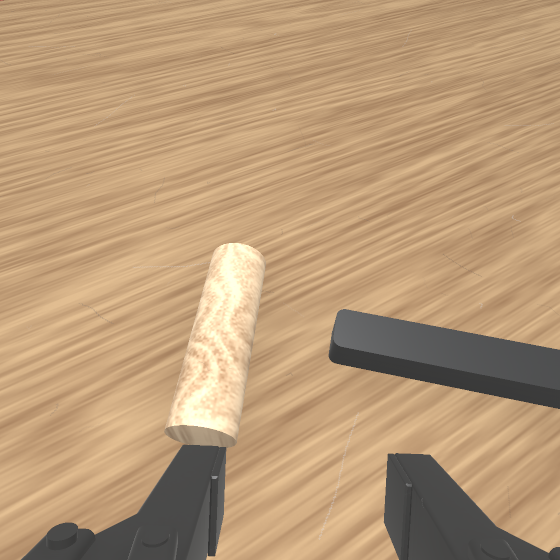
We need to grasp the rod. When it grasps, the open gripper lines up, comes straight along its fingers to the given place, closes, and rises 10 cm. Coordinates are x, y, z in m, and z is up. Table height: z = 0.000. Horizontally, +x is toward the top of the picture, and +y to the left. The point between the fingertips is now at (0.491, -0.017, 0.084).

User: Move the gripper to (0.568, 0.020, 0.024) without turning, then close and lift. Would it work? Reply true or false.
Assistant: true
